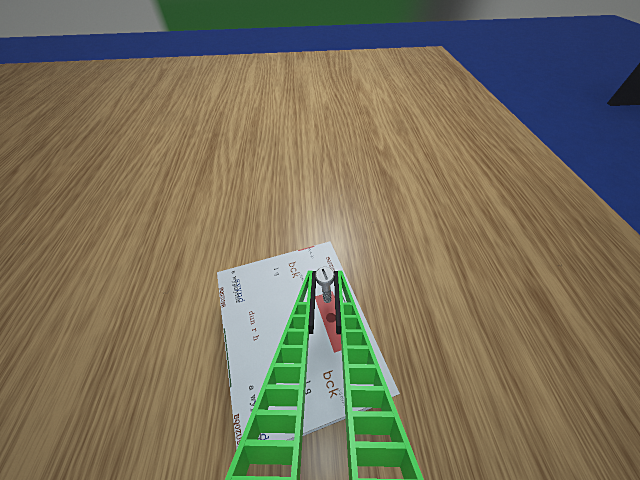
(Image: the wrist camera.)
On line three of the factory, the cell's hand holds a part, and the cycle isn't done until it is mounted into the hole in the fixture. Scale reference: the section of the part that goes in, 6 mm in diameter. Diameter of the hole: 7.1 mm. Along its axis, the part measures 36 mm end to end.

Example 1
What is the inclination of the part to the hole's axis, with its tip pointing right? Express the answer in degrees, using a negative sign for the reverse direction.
3
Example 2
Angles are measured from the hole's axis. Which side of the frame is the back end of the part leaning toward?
Left
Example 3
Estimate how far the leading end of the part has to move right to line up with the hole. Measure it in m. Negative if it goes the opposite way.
0.0029
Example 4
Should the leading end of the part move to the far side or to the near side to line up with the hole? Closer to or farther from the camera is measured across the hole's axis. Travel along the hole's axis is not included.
Near side
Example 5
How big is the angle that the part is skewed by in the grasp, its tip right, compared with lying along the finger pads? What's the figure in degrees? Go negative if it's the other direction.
3
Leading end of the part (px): [327, 299]
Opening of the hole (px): [331, 317]
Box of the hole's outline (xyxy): [326, 312, 336, 322]
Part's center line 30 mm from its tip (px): [325, 278]
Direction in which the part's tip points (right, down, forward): [0.07, 0.60, 0.80]
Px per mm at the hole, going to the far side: 1.4
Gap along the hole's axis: 0.0061 m
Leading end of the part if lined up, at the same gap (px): [331, 314]
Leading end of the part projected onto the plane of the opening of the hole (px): [327, 303]
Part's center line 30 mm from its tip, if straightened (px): [327, 277]
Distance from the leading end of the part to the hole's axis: 0.0111 m
